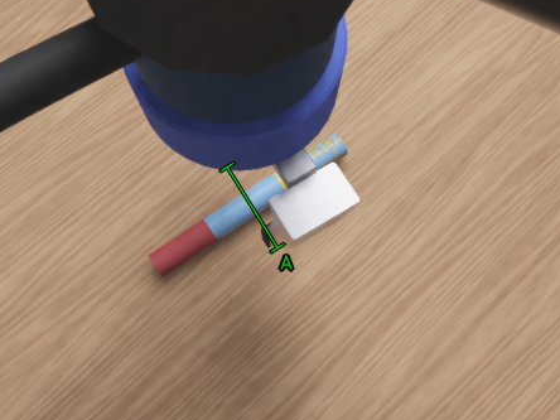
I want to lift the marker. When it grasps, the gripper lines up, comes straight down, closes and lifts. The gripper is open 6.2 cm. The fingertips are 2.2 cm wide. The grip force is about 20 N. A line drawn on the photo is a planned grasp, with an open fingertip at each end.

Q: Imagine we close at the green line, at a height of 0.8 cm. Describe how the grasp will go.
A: It's held firmly, and lifts cleanly.
